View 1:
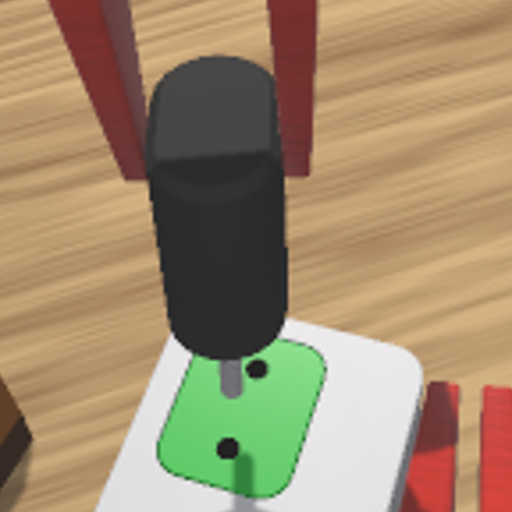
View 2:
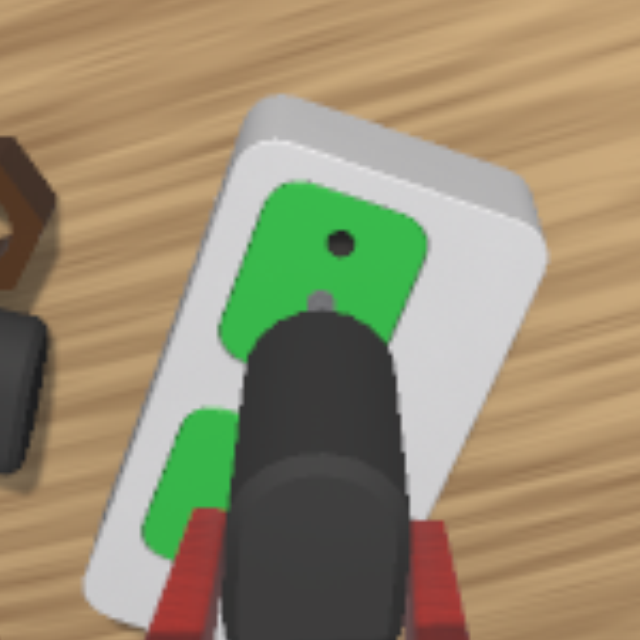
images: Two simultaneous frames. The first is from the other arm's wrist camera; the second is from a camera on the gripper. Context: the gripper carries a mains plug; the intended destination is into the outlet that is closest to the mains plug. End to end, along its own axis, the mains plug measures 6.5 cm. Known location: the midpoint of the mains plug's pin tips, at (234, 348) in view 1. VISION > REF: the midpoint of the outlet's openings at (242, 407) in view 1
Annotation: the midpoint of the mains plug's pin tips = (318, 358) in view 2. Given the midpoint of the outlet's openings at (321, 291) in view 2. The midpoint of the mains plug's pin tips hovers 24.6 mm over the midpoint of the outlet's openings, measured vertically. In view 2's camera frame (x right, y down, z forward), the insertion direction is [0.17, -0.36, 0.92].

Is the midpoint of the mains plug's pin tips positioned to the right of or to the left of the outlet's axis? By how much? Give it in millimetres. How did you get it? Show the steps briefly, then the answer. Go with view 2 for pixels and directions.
Tip at (318, 358), outlet at (321, 291)
Gap along the axis ≈ 24.6 mm
Pushed straight in, it lands at (322, 289)
Its miss has a component of 0.9 px to the right
Scale that way ≈ 5.81 px/mm
Offset = 0.9 / 5.81 = 0.2 mm
=> Right, 0.2 mm

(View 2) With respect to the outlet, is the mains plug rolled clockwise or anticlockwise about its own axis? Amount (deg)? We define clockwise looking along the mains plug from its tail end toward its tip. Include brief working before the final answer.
Across its tip, its midline runs from (304, 358) to (331, 359)
Matched to the outlet, that would run from (305, 354) to (330, 362)
So it's rolled about 17° anticlockwise
=> Anticlockwise, 17°

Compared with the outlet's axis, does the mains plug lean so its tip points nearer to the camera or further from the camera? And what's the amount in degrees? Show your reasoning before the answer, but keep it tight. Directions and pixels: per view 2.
If it were straight, the mains plug would be seen about 29° from end-on
It's seen about 24° from end-on
Its tail end leans 29 - 24 = 5° nearer to the camera, so its tip points further from the camera
=> Further, 5°

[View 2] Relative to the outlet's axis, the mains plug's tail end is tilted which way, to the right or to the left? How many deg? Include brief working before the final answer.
Tip at (318, 358)
50 mm back along its center line: (316, 520)
If it were straight, that would be at (304, 546)
The difference has a component of 10.2 px to the right
At about 7.92 px/mm, that's 10.2 / 7.92 = 1.3 mm
Its tail end leans asin(1.3 / 50) = 1° that way, so its tip points to the left
=> Right, 1°
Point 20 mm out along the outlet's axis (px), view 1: (235, 361)
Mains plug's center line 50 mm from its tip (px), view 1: (219, 180)
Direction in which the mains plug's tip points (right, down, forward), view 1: [0.03, 0.72, 0.69]
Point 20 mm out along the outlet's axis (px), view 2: (318, 346)
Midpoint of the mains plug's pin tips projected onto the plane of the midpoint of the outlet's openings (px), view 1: (243, 406)
